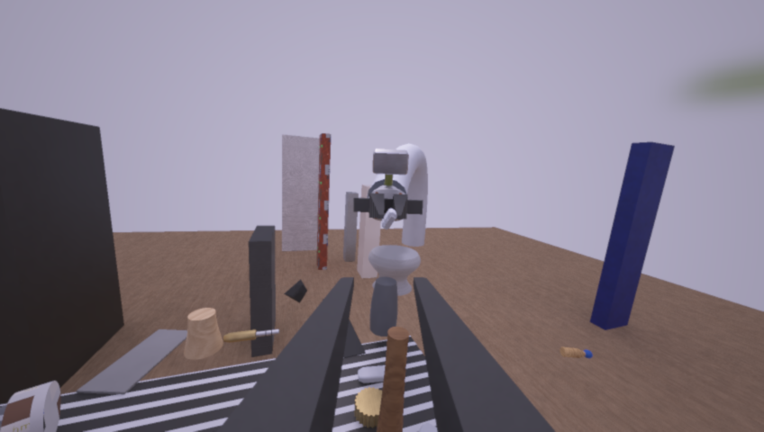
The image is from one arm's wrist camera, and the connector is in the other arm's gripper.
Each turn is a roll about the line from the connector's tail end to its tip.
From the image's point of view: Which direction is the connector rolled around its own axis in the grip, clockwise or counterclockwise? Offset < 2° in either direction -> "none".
Clockwise
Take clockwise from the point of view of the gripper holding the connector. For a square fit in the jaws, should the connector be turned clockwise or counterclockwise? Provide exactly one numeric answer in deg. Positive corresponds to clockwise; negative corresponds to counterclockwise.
32
